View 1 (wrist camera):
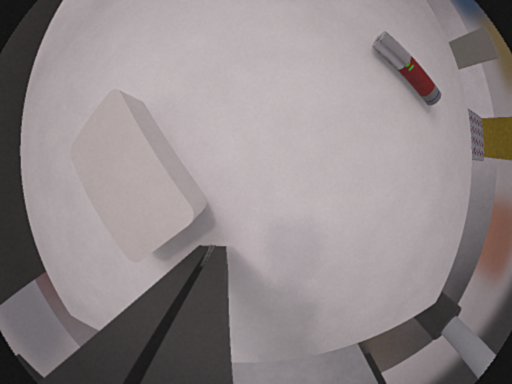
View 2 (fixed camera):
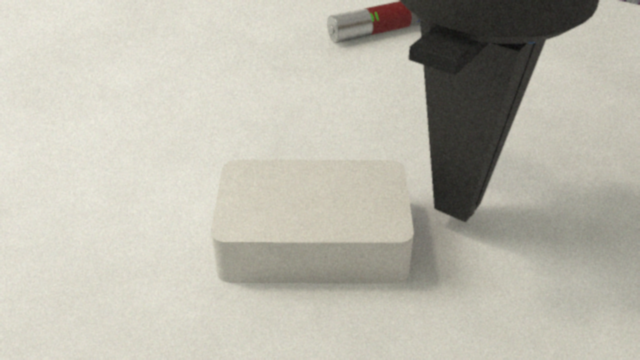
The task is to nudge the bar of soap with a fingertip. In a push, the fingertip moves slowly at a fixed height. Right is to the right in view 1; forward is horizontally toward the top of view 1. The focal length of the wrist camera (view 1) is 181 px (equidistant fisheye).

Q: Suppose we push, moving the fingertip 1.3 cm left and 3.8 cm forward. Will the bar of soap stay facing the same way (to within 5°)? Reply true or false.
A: false

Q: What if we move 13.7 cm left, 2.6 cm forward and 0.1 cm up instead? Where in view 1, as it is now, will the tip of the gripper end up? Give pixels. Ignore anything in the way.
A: (62, 206)
